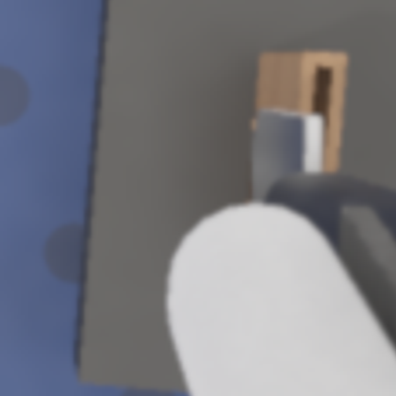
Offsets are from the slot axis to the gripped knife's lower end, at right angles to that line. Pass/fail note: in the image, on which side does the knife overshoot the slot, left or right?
Left

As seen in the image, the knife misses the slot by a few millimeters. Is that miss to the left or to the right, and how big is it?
To the left, 10.3 mm

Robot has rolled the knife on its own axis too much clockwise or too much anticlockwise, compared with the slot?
anticlockwise

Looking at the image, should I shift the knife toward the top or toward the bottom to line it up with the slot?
Shift it toward the top of the image.
